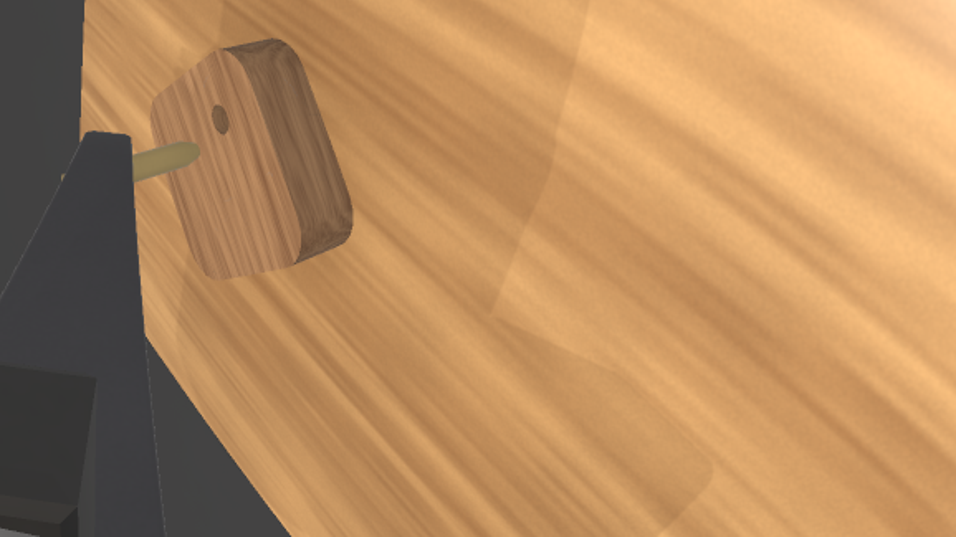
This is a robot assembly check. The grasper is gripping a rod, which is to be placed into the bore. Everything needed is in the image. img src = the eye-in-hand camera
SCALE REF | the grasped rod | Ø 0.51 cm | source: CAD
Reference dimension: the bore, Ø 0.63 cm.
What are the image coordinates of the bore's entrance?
(220, 119)

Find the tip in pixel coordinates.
(195, 150)

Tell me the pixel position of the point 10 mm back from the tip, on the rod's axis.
(151, 163)

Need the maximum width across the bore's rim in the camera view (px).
31

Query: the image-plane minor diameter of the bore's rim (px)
16

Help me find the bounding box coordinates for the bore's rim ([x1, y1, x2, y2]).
[211, 104, 228, 134]

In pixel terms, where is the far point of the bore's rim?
(213, 121)

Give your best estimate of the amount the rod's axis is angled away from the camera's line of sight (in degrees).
59

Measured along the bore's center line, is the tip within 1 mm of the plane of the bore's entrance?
no

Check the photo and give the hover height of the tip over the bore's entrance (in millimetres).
10

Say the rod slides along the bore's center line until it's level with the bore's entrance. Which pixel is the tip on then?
(237, 138)

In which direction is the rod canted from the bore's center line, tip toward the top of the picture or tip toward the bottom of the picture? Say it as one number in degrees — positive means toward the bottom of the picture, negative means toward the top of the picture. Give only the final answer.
-1

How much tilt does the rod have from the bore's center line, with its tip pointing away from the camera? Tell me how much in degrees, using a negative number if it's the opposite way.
3

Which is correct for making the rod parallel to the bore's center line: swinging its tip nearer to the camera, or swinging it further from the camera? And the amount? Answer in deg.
3° nearer

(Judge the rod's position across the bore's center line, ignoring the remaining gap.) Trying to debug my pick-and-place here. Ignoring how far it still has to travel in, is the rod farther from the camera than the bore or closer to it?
Closer
